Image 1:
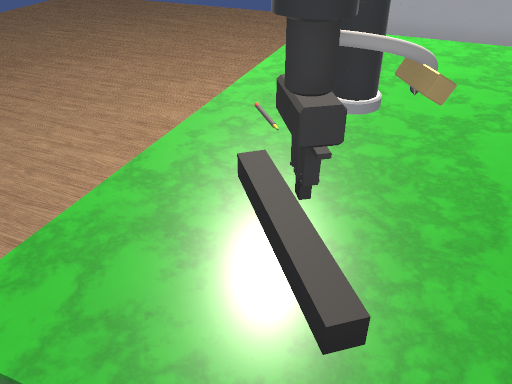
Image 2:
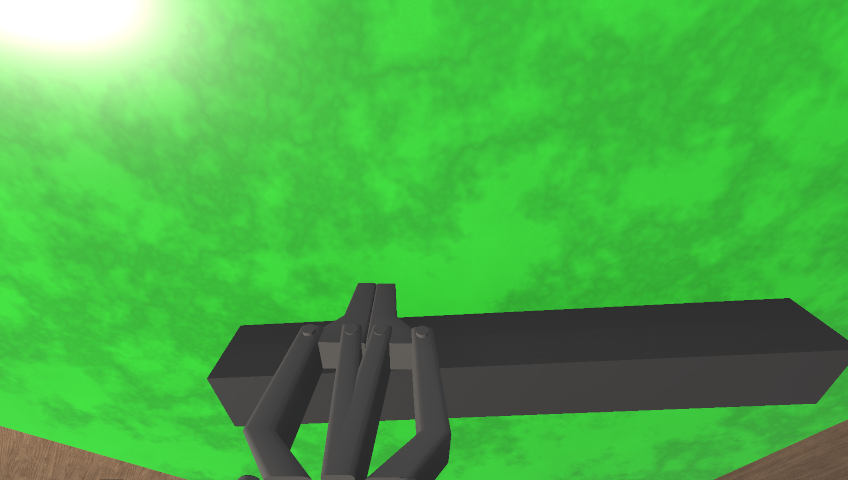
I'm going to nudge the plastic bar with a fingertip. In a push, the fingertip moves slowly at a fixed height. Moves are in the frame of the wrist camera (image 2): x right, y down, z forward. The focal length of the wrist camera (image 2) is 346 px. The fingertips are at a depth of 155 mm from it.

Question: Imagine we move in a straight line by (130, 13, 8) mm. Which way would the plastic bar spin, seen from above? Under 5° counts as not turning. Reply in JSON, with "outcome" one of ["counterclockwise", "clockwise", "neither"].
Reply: {"outcome": "neither"}
